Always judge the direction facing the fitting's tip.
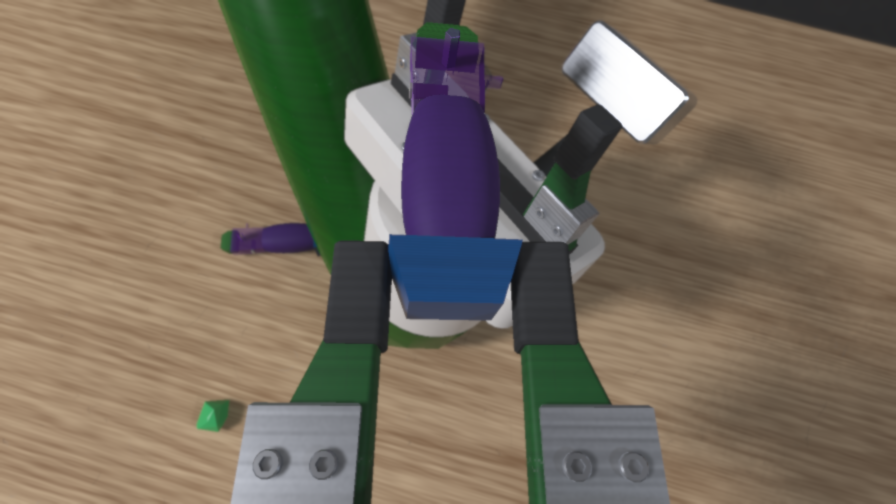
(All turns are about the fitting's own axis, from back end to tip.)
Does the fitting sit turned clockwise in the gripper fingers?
No

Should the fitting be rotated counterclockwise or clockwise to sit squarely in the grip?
Clockwise
